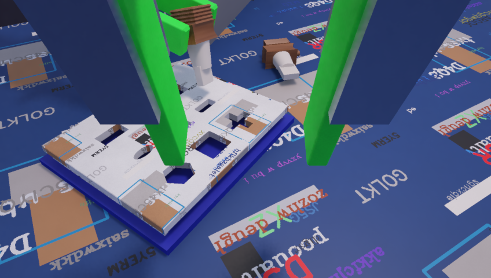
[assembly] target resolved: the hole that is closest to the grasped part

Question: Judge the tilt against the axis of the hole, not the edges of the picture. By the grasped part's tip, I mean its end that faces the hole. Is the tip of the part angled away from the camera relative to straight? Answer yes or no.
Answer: no

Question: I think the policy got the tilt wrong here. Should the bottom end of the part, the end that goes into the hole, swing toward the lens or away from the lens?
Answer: away

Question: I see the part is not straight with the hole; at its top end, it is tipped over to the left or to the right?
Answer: It is tipped to the left.

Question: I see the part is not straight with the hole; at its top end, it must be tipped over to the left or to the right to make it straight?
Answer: It must be tipped to the right.

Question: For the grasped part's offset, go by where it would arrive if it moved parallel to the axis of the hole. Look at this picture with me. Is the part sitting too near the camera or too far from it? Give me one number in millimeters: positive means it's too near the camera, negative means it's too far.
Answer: -10.8 mm

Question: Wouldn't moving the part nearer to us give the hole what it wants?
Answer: Yes

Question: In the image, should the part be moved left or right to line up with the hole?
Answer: Left

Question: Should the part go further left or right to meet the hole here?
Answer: left
